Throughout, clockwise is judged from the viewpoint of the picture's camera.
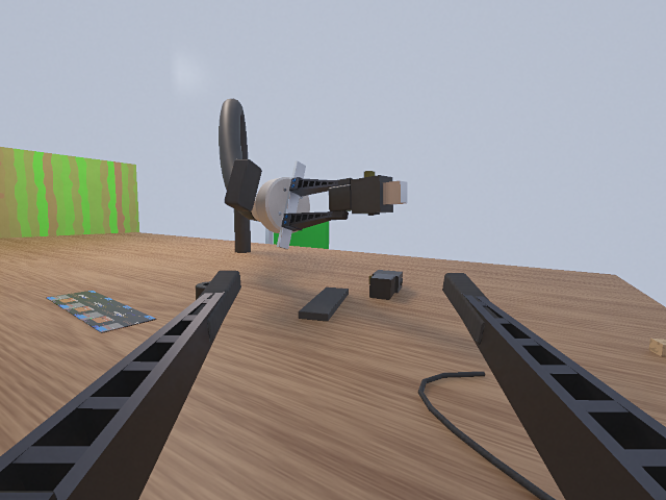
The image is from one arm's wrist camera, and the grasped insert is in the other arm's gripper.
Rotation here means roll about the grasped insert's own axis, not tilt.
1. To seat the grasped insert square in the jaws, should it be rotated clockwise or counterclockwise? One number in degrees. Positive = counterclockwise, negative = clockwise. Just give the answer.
-17.7
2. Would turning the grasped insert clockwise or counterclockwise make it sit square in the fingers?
clockwise
